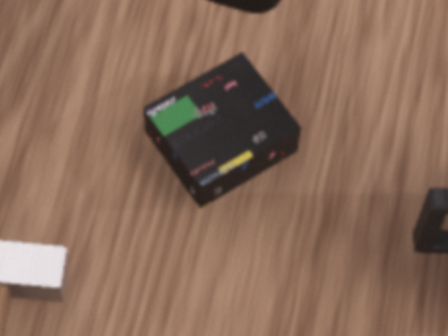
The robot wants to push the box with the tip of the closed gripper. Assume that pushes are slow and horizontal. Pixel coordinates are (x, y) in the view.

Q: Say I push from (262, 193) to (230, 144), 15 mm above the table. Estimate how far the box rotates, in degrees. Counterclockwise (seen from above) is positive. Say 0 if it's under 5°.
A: 0

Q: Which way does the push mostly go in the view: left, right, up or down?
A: up
